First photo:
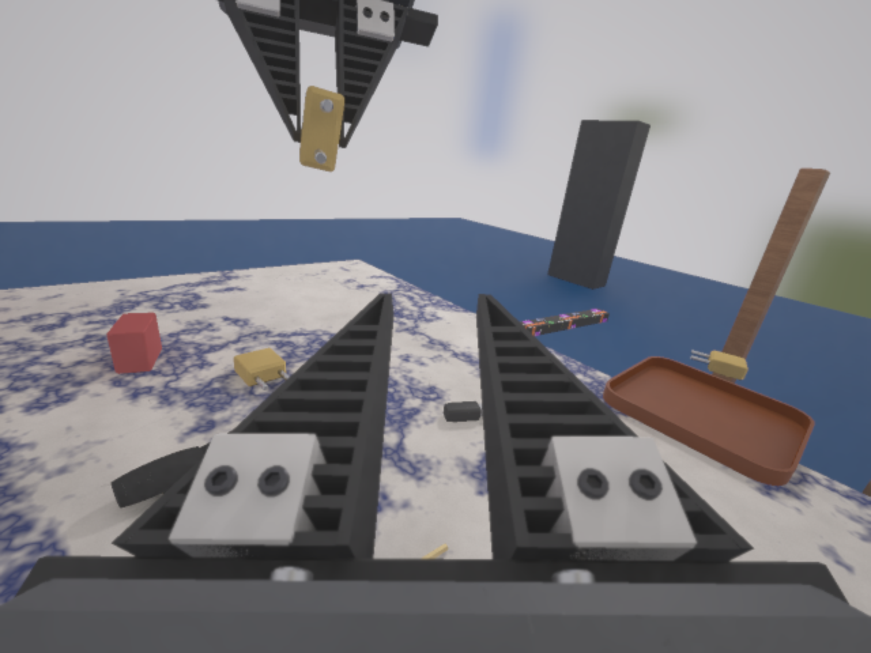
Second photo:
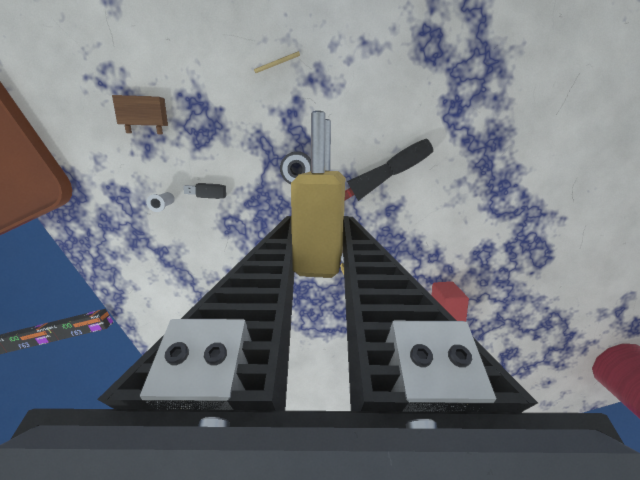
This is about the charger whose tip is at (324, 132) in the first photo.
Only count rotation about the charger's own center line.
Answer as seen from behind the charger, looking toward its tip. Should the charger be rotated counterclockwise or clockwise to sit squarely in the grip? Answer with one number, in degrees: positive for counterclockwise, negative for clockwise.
-7

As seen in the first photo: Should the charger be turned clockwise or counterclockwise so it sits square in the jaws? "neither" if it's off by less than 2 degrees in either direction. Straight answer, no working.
counterclockwise

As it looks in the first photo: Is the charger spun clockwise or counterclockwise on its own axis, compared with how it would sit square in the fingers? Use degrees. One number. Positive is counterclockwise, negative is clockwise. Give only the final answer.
-7

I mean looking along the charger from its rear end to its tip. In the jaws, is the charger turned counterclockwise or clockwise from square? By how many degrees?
7 degrees counterclockwise

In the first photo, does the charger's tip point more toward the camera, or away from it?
toward
